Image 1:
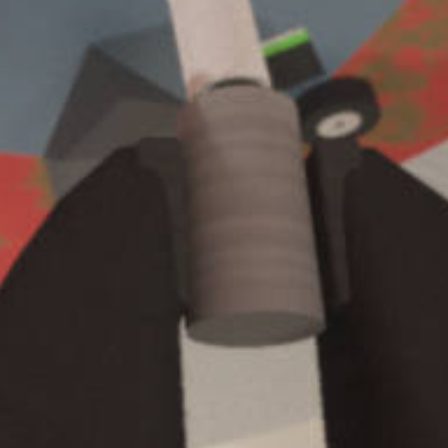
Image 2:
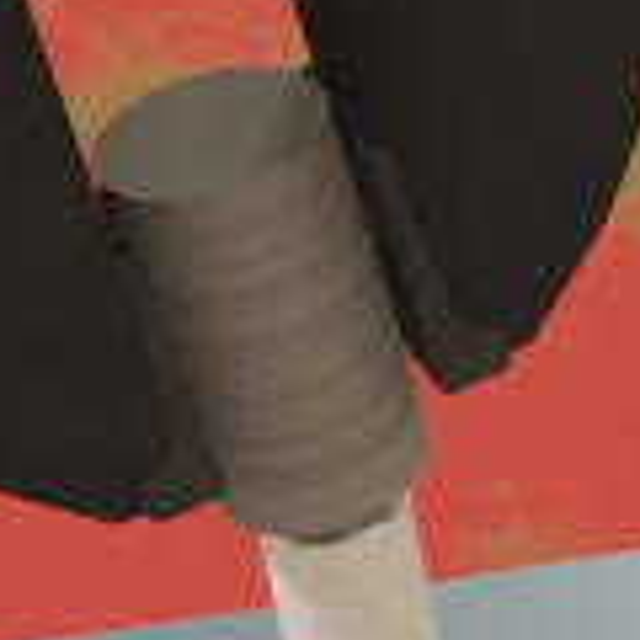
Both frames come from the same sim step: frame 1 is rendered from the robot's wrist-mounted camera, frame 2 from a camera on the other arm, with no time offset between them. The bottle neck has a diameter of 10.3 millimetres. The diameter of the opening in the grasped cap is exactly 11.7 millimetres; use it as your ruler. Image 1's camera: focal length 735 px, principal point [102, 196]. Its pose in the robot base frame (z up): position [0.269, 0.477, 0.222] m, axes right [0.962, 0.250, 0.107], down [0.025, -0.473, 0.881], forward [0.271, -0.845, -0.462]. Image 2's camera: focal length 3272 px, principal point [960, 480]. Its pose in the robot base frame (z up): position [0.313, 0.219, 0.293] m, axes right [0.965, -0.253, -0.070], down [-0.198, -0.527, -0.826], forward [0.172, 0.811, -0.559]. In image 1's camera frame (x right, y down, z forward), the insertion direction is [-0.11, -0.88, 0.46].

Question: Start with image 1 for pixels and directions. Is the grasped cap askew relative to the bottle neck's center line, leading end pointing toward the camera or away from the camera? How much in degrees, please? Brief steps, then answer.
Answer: Leading end at [235, 117]
20 mm back along its center line: [248, 270]
If it were straight, that would be at [269, 266]
The difference has a component of 0.5 px away from the camera
At about 3.09 px/mm, that's 0.5 / 3.09 = 0.2 mm
Its tail end leans asin(0.2 / 20) = 1° that way, so its leading end points toward the camera
Final answer: 1° toward
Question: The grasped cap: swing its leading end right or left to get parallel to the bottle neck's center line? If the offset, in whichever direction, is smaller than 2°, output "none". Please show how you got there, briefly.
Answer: Leading end at [235, 117]
20 mm back along its center line: [248, 270]
If it were straight, that would be at [269, 266]
The difference has a component of 20.7 px left
At about 9.06 px/mm, that's 20.7 / 9.06 = 2.3 mm
Its tail end leans asin(2.3 / 20) = 7° that way, so its leading end points right
Final answer: left
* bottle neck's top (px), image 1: [230, 98]
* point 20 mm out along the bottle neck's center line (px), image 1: [263, 243]
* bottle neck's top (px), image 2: [331, 502]
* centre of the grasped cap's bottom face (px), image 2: [324, 466]
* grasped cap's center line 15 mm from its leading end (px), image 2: [262, 287]
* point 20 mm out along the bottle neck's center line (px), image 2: [276, 246]
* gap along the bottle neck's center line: 2.9 mm
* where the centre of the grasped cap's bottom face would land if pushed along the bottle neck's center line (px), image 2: [332, 502]
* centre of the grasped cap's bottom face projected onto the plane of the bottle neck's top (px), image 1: [230, 98]
